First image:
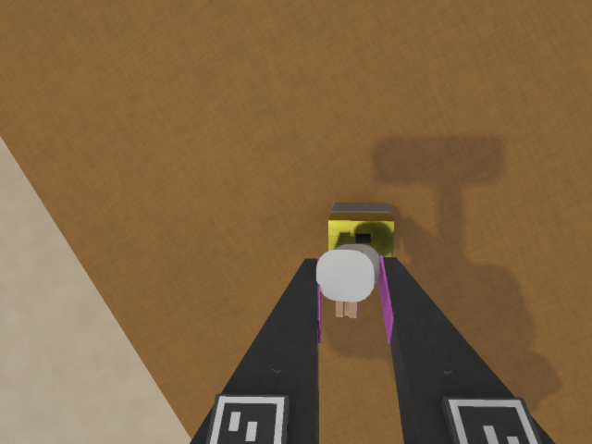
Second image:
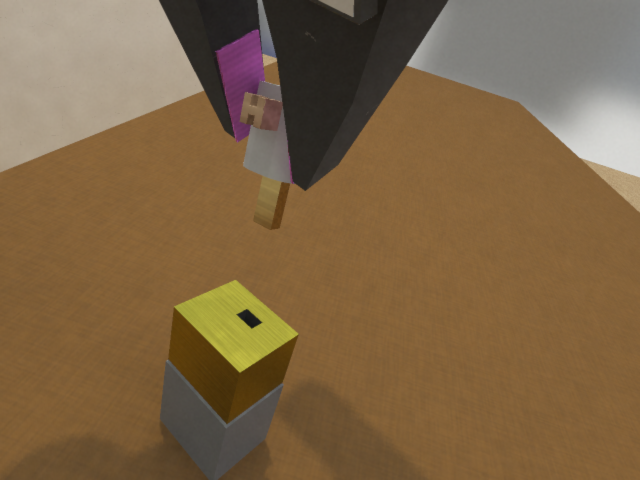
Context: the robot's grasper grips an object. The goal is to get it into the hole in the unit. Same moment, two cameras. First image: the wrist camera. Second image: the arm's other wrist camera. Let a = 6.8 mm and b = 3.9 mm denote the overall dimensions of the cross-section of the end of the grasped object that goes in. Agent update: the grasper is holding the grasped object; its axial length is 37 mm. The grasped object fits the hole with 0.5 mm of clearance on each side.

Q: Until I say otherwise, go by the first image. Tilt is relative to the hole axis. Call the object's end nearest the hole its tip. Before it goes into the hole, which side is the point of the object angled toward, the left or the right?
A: It's angled toward the right.

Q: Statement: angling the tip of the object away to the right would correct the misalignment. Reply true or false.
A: false

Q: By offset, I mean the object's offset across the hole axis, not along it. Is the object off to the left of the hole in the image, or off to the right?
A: It's off to the left.

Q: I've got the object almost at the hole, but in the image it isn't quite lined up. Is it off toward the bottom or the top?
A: bottom

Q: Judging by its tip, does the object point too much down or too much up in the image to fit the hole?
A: down

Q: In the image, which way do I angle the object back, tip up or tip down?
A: Tip up

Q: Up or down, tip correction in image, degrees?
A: Up 9°
